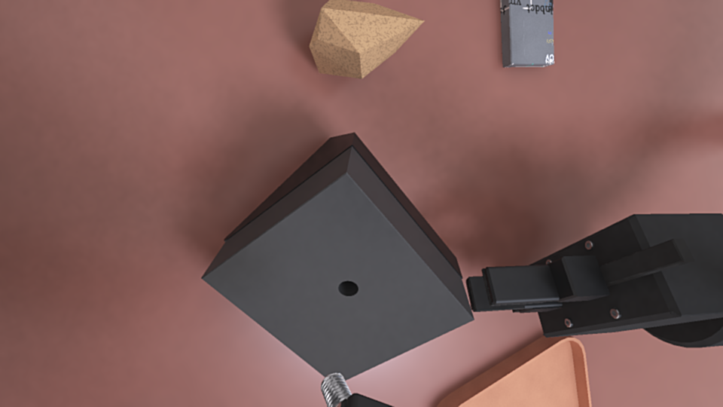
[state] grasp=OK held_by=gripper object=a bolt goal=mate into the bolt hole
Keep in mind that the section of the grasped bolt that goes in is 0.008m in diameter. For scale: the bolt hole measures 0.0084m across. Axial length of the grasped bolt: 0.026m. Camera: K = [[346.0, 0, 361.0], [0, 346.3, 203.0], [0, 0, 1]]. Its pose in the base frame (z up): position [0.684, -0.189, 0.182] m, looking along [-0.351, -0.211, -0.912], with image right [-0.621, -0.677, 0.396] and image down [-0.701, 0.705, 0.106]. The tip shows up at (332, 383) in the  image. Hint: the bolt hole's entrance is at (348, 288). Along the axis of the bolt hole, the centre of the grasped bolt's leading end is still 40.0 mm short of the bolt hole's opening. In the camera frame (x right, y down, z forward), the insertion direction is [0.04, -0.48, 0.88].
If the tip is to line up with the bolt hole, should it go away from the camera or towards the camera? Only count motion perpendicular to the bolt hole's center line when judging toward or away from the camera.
towards
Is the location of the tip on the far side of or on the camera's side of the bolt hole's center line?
far side
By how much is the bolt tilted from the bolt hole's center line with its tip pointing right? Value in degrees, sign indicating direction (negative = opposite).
-22
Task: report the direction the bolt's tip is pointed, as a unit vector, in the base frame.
[0.07, -0.10, -0.99]
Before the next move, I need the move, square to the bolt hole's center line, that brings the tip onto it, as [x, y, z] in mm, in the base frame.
[0.9, -2.7, 1.8]
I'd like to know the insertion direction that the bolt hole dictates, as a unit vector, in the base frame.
[0.00, -0.55, -0.83]
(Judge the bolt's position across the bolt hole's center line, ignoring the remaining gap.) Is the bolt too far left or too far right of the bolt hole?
left
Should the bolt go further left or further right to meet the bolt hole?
right
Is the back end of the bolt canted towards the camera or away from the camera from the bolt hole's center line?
towards
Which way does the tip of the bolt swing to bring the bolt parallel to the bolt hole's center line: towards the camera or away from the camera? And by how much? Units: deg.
towards, 17°
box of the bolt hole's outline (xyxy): [338, 280, 358, 296]
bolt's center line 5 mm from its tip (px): (337, 394)
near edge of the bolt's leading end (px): (332, 372)
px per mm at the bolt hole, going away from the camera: 1.8
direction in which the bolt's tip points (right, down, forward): [-0.37, -0.22, 0.90]
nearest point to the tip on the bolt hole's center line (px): (338, 377)
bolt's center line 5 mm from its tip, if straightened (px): (330, 398)
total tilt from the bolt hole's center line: 28°
